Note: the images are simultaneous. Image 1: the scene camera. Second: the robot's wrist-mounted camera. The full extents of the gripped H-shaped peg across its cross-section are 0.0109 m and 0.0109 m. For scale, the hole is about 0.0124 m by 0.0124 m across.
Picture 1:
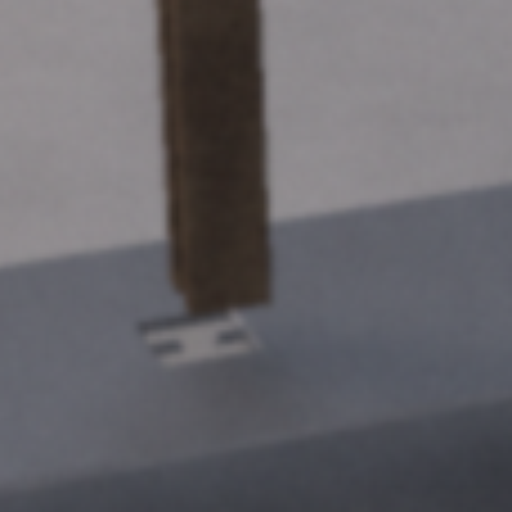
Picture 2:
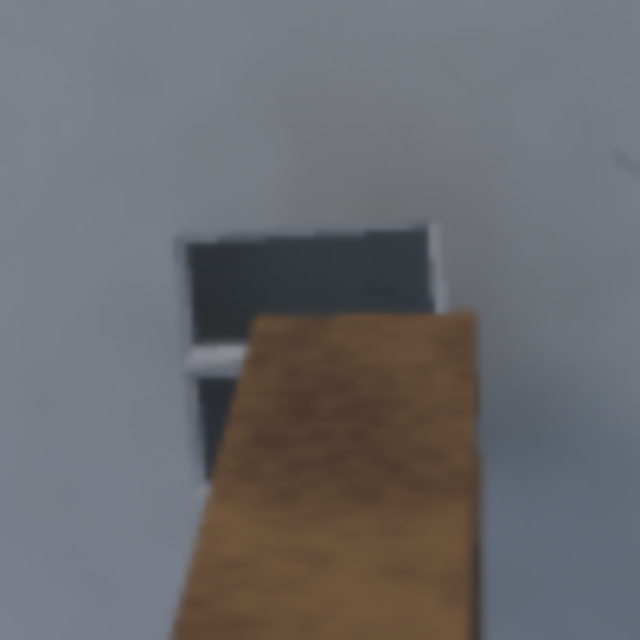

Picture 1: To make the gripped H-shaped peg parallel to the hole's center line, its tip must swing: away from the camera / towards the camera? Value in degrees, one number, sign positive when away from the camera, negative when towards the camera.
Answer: 0
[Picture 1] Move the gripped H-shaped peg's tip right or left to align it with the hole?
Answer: left
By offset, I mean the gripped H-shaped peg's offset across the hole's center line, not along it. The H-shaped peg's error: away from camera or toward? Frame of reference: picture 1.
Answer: Toward the camera.
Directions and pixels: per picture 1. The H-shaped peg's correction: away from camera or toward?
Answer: Away from the camera.
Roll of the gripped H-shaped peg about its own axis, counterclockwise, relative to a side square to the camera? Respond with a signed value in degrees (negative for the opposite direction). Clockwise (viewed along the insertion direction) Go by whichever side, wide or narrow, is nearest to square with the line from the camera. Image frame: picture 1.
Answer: +14
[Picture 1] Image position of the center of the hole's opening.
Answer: x=197, y=336
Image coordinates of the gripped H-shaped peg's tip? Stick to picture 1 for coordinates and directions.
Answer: x=220, y=293
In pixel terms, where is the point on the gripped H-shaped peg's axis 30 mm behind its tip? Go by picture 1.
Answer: x=211, y=81
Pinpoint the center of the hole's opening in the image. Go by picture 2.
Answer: x=315, y=358
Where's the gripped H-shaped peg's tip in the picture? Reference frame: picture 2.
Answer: x=369, y=423
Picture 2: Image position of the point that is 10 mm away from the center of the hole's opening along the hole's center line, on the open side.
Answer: x=305, y=404
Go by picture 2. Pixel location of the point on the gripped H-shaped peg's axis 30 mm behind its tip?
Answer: x=348, y=590
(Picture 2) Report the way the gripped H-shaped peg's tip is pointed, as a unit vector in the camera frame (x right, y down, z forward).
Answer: [0.06, -0.06, 1.00]
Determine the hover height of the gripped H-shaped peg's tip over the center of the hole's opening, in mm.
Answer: 6 mm
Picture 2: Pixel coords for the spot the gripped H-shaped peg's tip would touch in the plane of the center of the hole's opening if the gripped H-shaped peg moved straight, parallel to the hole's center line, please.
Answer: x=374, y=393
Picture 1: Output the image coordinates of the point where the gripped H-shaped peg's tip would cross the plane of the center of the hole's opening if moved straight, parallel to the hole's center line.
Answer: x=223, y=338
